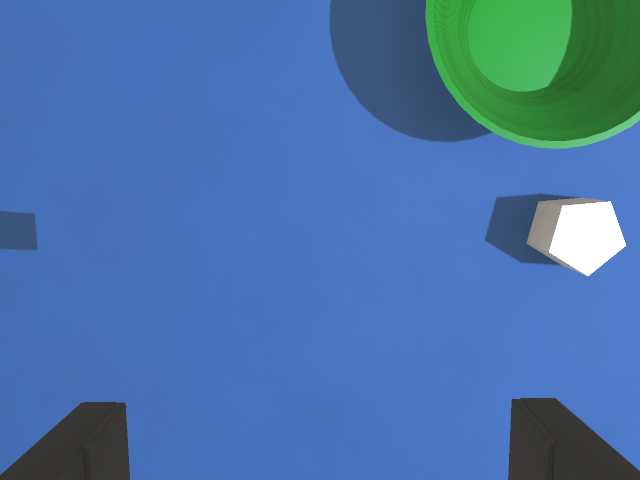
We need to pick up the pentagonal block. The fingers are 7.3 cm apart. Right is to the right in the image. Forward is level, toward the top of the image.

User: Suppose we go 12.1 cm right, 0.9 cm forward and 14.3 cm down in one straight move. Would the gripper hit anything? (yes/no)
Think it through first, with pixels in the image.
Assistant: Path of the gripper's tip: [319, 444] to [588, 262]
Height above the table: 21.8 cm to 7.5 cm
Nothing is in the way.
Answer: no
